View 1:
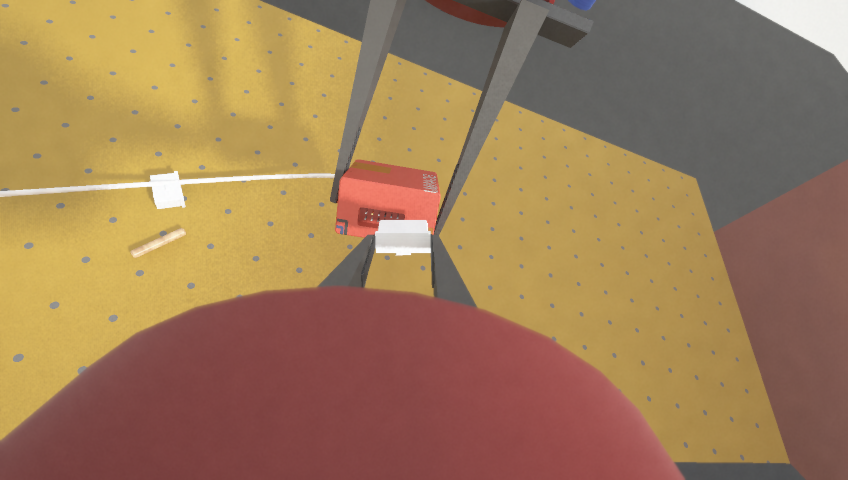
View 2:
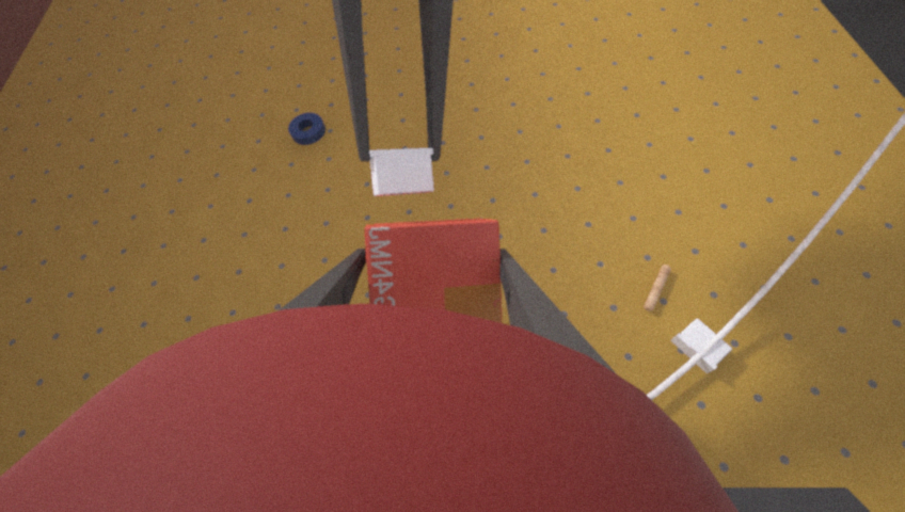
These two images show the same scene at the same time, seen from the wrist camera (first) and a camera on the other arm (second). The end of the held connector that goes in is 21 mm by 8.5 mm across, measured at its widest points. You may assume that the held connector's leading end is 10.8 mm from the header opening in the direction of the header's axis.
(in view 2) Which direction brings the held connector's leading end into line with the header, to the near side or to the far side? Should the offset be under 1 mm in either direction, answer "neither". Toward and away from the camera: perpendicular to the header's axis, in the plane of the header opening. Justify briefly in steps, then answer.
View 2: leading end at (403,193), header at (434,221)
View 1: leading end at (403,228), header at (381,219)
Let g be the gap along the axis, d the offset away from view 2's camera, and s the offset to the right in view 2
s ≈ -10.6 mm
In view 2 it looks 10.7 mm out along the axis: 1.0 g + 0.04 d = 10.7
In view 1 it looks 1.1 mm out along the axis: 0.34 g + 0.94 d + 0.03 s = 1.1
Solving: g = 10.8 mm, d = -2.4 mm
Answer: far side

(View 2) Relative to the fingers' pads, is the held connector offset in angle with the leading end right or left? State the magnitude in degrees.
right, 2°

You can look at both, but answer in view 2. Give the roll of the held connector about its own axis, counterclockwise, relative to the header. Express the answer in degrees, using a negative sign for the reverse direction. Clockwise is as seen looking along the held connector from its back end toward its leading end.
9
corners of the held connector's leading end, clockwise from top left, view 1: (379,219), (427,219), (426,237), (380,237)
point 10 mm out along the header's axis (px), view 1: (379,227)
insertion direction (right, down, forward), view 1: [-0.01, -0.37, 0.93]
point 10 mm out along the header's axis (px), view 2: (432,194)
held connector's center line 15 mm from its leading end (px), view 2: (399,152)
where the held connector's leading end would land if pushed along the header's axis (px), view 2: (405,223)
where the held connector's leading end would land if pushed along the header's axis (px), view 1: (404,220)
